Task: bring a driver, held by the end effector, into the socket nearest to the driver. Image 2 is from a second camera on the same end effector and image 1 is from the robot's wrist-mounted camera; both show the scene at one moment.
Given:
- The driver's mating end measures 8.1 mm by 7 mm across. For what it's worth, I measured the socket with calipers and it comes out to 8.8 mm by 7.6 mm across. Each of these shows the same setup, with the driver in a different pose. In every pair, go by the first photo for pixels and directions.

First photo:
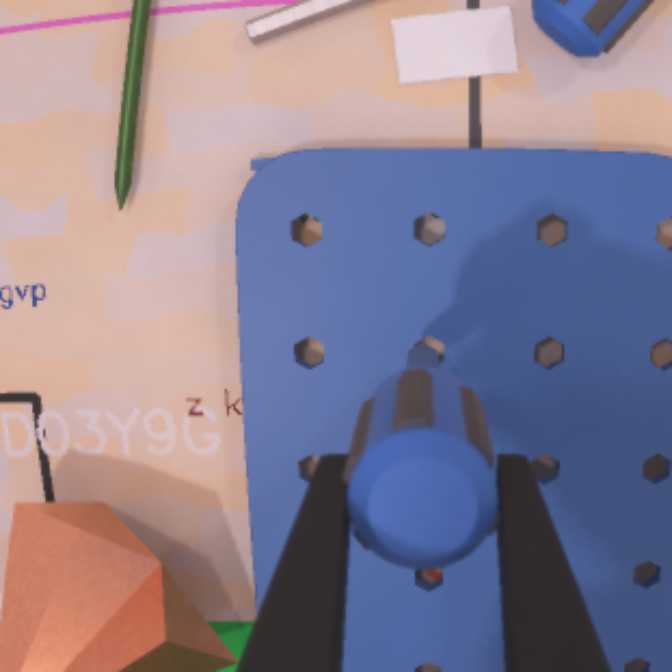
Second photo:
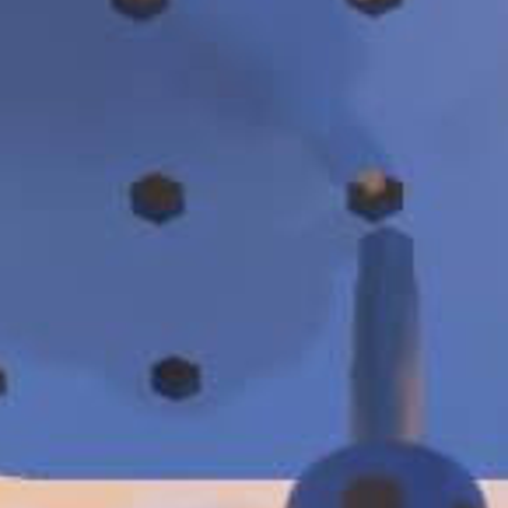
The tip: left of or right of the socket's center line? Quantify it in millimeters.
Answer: 1.6 mm left
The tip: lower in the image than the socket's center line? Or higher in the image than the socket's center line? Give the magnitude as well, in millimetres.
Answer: 1.2 mm higher
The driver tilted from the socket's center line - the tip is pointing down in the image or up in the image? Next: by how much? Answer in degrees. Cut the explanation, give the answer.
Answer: 0.0 degrees
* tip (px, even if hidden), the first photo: (423, 358)
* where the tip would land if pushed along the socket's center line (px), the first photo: (423, 348)

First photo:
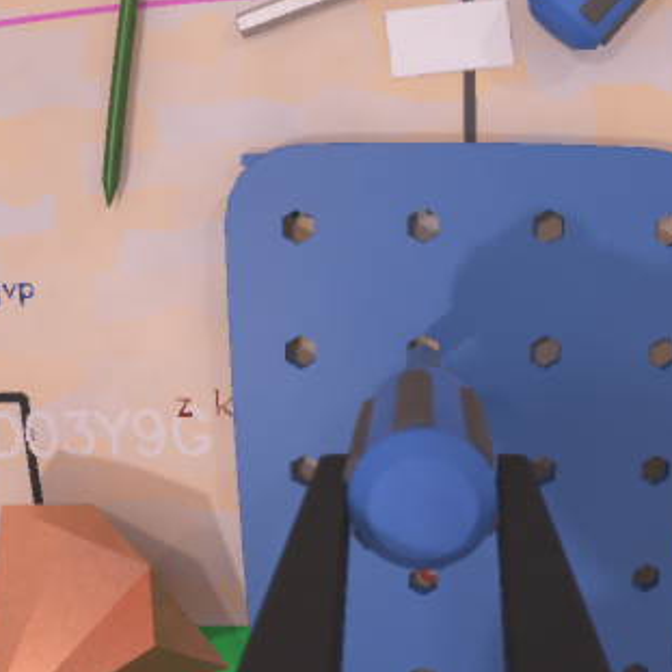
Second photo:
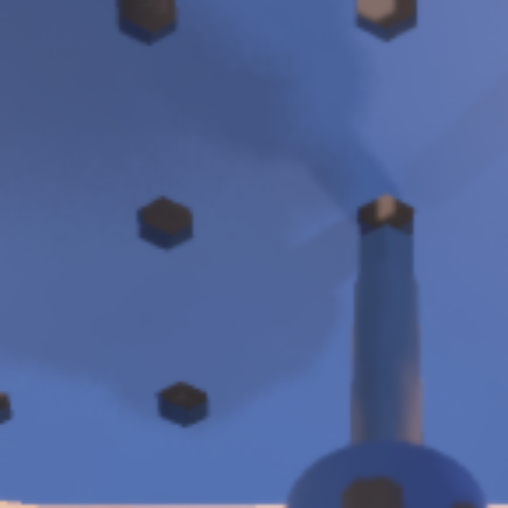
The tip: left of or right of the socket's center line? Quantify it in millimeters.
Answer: 0.0 mm
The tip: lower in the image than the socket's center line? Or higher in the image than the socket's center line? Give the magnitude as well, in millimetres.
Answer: 0.0 mm
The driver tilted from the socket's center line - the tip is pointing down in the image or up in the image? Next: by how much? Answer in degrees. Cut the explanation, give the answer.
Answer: 0.0 degrees
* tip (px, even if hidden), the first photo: (423, 358)
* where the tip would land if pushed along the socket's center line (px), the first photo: (423, 352)
